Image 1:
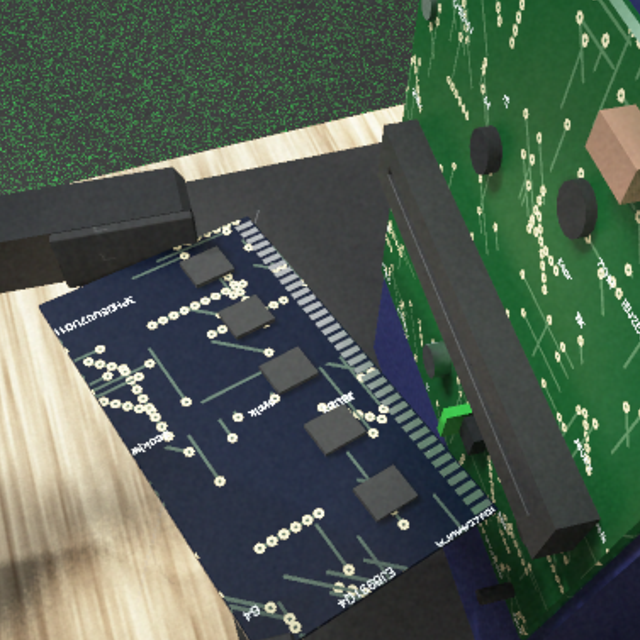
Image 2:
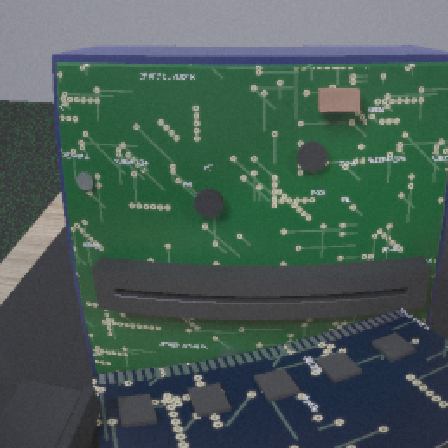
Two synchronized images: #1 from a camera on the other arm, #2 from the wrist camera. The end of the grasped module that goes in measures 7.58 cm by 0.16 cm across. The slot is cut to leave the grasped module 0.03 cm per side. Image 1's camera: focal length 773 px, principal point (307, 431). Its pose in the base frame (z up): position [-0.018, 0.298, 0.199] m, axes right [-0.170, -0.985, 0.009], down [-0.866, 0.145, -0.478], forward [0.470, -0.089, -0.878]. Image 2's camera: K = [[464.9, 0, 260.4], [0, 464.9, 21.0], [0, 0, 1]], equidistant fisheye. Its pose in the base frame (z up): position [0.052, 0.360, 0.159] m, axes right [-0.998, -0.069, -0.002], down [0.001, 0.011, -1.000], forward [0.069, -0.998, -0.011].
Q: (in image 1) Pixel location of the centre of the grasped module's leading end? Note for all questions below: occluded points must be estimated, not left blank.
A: (359, 348)
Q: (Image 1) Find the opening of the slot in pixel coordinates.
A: (449, 319)
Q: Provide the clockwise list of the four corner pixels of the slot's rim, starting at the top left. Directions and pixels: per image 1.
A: (390, 170), (528, 503), (525, 508), (389, 178)
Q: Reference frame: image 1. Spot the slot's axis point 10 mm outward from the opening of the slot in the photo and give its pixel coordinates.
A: (396, 330)
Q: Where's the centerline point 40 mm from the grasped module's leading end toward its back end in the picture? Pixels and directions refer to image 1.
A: (161, 451)
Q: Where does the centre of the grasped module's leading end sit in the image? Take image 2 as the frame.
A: (261, 351)
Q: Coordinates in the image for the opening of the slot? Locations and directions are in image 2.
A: (261, 300)
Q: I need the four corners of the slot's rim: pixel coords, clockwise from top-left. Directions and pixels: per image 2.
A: (119, 289), (404, 288), (403, 294), (119, 295)
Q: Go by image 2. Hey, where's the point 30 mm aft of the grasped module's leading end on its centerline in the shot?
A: (320, 434)
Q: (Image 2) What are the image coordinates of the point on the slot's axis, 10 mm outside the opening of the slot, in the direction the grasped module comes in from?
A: (261, 323)
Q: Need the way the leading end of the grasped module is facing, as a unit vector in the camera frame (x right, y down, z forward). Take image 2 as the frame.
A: [-0.34, 0.05, 0.94]
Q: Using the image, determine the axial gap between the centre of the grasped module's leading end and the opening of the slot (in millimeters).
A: 16.4 mm
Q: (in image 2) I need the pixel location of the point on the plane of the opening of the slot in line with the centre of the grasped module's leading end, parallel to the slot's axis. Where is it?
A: (261, 311)
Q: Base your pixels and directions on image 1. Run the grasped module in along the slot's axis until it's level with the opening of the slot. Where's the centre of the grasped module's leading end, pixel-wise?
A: (446, 331)
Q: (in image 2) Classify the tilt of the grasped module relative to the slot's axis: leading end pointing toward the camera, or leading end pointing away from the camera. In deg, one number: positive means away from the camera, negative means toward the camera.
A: 4
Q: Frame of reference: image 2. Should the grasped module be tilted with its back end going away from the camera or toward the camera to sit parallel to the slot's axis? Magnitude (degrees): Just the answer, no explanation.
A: Away, 4°
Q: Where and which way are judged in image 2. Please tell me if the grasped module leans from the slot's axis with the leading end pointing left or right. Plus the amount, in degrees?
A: Left, 20°
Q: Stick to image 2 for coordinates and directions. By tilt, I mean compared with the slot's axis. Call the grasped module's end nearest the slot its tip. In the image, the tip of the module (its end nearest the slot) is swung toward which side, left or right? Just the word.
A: left
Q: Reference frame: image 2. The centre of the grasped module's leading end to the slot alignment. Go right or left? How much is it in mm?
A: Right, 0.1 mm
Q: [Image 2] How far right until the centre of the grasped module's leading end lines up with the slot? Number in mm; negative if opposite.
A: 0.1
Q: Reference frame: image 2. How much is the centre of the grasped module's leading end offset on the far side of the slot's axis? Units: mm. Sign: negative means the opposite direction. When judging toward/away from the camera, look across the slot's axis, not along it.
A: 3.7
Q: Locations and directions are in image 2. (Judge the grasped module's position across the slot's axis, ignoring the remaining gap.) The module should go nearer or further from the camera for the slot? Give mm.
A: Nearer, 3.7 mm.
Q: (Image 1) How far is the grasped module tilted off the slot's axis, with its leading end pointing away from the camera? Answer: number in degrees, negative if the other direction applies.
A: 14
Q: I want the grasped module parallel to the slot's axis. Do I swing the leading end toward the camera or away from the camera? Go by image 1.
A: Toward
